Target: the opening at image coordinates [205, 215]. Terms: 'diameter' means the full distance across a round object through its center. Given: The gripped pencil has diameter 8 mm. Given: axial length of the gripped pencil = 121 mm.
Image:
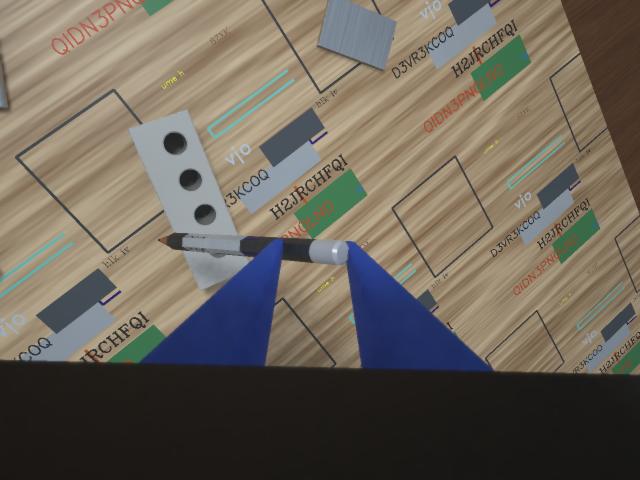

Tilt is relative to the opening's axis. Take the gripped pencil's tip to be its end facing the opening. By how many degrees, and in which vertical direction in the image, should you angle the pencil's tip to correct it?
6.6° up

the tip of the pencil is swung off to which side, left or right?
left

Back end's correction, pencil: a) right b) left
b

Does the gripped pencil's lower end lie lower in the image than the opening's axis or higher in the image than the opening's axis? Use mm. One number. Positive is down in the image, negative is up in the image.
+0.4
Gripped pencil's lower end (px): [158, 240]
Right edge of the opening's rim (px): [216, 214]
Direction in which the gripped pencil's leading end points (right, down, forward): [-0.72, -0.03, 0.69]

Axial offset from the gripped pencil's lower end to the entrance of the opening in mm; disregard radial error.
Can't tell exactly from nearly end-on: about 45 to 77 mm. A side view would settle it.
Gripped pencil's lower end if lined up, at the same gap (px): [219, 235]
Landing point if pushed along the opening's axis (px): [157, 218]
